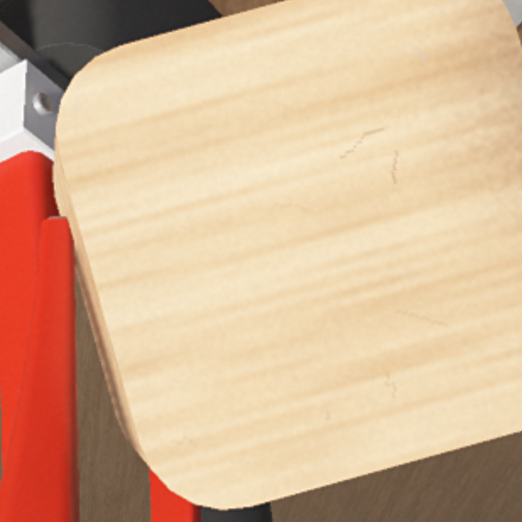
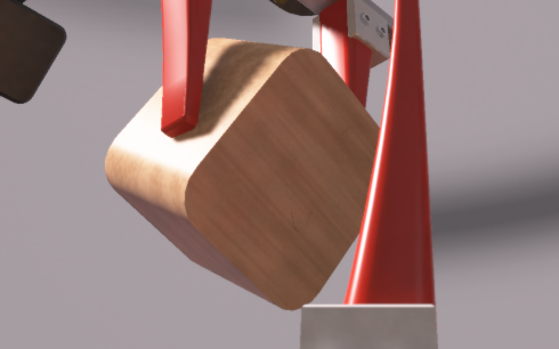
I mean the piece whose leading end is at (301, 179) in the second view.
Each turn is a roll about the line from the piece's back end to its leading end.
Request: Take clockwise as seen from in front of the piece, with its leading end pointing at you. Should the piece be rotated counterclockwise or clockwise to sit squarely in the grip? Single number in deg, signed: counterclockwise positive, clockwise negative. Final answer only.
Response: +15
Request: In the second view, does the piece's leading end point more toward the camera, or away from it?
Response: toward
